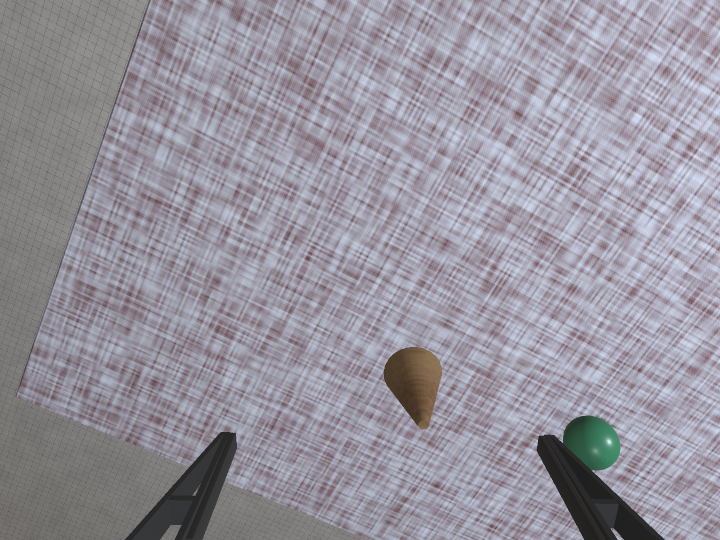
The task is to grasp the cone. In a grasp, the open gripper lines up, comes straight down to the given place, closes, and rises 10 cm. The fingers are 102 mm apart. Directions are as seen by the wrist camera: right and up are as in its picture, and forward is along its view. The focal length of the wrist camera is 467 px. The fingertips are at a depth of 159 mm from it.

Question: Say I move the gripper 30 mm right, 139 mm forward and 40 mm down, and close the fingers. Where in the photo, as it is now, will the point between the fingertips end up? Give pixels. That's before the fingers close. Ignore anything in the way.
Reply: (421, 424)

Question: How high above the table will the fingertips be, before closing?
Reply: 70 mm

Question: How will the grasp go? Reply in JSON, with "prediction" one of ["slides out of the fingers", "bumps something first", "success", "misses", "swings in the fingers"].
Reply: {"prediction": "misses"}

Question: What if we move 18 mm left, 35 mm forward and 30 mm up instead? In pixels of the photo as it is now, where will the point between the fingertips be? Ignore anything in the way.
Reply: (338, 337)

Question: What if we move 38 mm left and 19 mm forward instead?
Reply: (283, 423)

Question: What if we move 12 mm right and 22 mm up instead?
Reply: (421, 376)

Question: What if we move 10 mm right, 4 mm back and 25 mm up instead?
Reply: (419, 369)
